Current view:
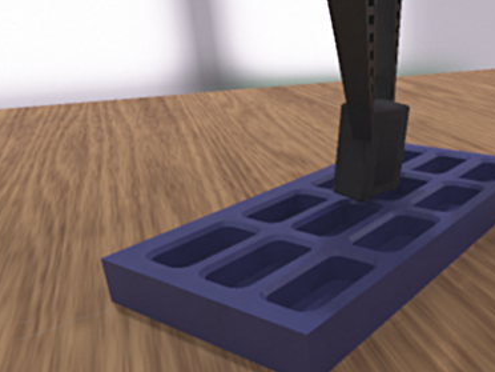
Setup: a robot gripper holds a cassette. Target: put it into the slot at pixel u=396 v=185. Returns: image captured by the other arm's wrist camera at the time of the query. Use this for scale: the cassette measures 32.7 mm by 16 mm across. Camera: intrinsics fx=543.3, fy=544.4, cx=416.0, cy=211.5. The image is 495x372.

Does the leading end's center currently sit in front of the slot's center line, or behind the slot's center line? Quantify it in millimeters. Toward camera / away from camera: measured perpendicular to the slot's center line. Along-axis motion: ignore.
in front, 17.0 mm
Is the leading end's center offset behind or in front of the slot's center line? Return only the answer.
in front
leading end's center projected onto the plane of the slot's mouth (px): (367, 198)
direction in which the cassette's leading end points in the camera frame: [-0.14, 0.93, 0.33]
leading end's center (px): (367, 190)
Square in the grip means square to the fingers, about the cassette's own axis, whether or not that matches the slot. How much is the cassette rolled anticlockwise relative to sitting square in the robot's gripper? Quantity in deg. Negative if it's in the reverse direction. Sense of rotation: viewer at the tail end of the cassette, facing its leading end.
-20
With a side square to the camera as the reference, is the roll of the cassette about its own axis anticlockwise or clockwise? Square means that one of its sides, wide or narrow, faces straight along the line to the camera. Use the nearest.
clockwise
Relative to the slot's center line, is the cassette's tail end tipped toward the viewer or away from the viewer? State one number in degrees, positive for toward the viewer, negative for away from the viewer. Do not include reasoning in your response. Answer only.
-2
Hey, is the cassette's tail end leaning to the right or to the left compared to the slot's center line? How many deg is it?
right, 9 degrees
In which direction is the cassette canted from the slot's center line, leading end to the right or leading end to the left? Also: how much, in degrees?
left, 9 degrees
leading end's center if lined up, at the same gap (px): (396, 177)
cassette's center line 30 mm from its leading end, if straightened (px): (363, 123)
